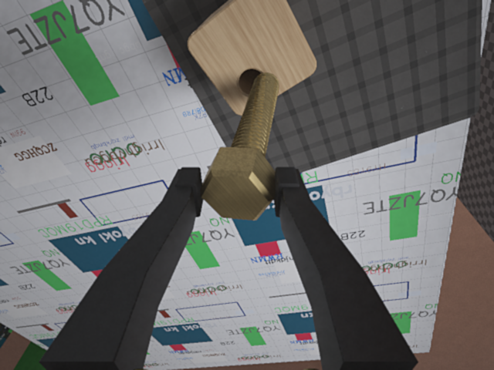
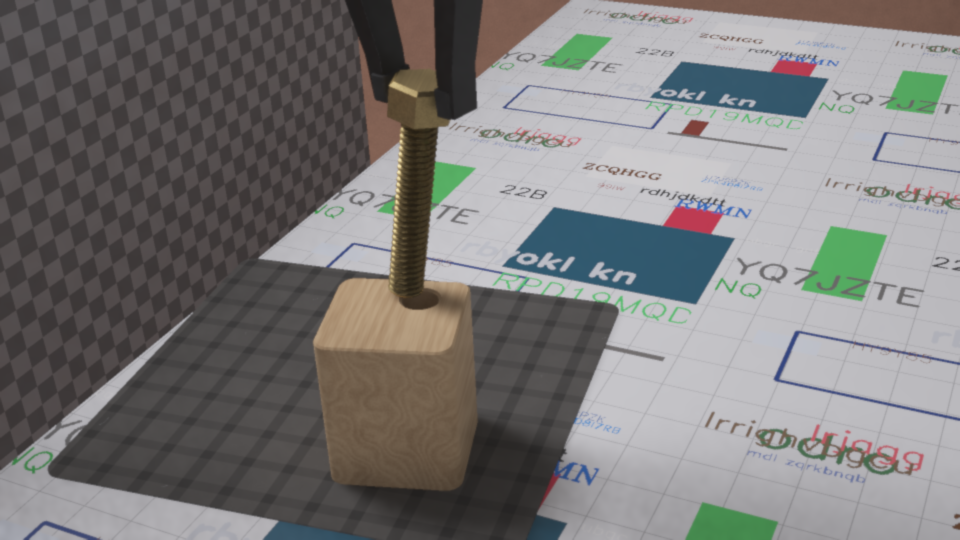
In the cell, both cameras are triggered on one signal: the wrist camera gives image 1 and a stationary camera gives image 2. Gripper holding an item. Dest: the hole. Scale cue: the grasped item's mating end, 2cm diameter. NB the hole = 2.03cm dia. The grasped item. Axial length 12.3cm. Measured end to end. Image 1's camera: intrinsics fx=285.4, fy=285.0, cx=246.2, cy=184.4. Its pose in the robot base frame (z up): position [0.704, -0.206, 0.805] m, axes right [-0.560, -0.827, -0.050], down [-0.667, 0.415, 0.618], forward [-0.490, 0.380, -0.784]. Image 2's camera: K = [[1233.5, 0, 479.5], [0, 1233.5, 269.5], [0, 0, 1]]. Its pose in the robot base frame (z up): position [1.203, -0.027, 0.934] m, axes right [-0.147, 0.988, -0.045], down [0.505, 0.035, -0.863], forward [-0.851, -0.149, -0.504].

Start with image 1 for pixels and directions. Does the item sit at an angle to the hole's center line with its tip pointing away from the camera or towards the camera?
towards
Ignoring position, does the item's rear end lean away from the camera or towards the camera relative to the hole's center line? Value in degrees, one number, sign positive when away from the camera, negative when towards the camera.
5
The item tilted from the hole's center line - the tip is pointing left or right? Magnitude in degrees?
7 degrees right
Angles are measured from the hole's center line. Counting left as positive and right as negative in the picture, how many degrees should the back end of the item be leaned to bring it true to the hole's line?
-7°
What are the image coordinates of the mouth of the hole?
(251, 82)
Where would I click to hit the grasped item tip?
(266, 84)
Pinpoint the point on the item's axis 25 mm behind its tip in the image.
(262, 99)
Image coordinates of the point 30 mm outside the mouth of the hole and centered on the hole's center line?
(249, 97)
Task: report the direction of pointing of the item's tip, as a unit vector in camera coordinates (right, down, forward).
[0.17, -0.68, 0.72]
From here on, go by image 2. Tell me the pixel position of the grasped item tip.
(405, 288)
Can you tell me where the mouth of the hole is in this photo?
(420, 298)
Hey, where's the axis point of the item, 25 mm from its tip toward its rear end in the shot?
(409, 249)
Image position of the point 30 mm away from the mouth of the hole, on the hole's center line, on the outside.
(416, 250)
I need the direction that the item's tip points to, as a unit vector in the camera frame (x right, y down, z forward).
[-0.10, 0.85, 0.52]
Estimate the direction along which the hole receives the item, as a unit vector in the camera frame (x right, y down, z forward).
[0.05, 0.86, 0.50]
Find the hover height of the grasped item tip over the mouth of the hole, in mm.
1.5
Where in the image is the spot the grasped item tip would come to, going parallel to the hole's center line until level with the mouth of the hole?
(406, 291)
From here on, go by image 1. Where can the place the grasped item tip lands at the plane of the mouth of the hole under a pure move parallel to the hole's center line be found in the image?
(266, 84)
